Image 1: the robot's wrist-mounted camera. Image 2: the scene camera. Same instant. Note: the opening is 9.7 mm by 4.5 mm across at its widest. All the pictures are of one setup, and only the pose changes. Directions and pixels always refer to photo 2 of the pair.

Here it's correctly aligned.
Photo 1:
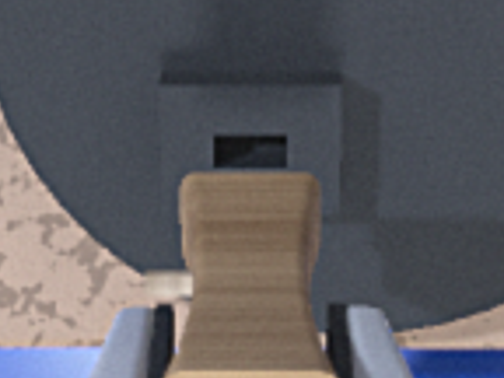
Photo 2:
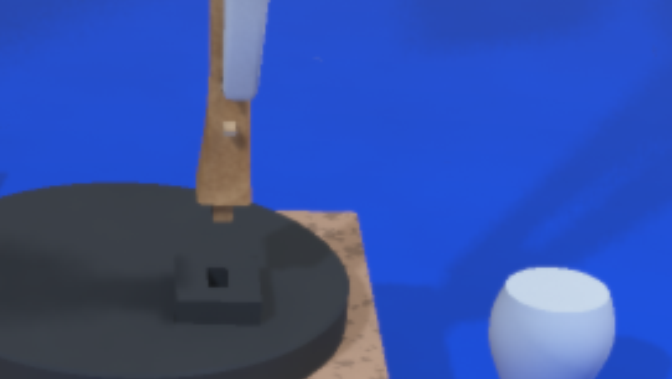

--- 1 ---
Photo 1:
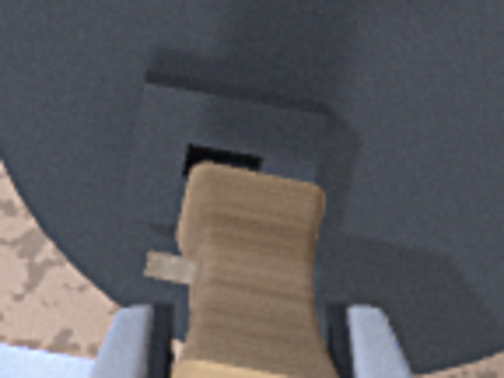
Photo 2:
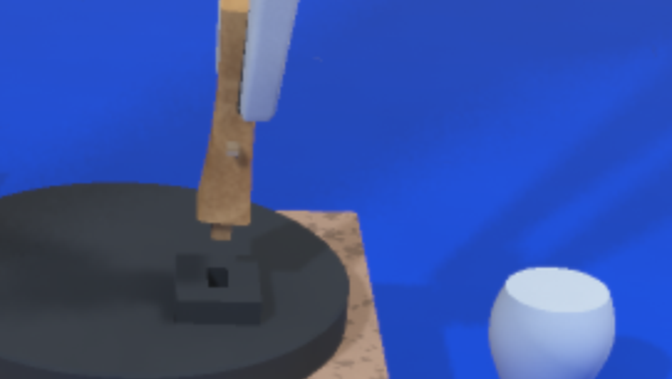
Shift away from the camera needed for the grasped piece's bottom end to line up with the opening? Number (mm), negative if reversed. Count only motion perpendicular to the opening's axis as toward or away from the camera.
-3.6
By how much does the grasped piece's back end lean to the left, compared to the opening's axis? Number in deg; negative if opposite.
-3
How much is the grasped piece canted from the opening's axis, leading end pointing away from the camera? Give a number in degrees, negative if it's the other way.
-1
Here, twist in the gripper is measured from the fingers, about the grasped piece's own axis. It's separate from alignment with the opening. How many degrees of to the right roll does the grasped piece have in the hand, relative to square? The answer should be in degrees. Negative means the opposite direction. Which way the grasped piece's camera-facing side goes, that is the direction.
-12
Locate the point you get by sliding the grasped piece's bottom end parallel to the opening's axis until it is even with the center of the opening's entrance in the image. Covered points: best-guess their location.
[218, 270]

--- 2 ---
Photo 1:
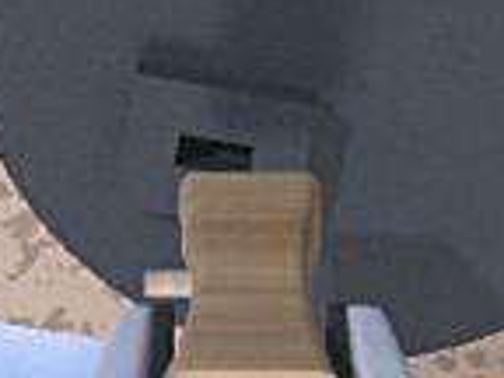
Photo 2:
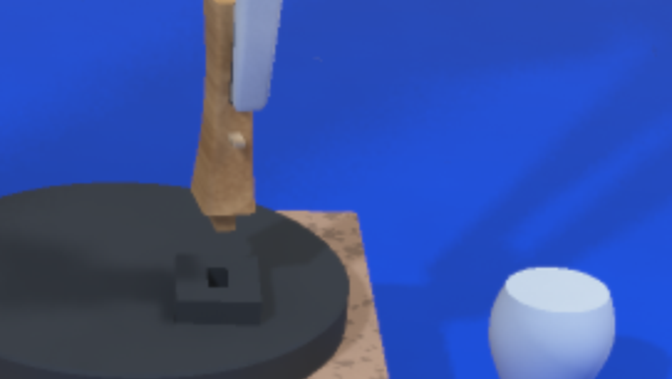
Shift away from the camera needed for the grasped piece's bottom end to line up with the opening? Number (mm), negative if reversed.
-4.7
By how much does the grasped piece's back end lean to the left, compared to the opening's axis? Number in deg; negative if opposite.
0
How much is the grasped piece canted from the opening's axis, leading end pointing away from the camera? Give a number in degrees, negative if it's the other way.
0
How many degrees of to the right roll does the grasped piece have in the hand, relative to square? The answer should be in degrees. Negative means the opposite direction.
0
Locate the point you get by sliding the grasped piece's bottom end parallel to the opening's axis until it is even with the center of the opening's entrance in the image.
[218, 268]
